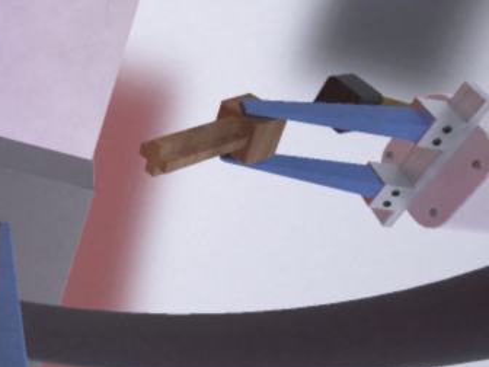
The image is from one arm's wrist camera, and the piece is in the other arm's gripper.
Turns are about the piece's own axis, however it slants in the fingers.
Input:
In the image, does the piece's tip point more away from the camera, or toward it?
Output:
Toward
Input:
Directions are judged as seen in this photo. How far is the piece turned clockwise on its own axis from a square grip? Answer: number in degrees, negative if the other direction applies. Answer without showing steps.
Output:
-9
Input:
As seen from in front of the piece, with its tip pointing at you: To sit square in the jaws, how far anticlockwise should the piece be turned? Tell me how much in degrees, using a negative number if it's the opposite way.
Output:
-9
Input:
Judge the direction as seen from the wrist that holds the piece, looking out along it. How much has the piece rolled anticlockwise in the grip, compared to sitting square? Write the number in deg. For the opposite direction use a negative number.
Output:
-9
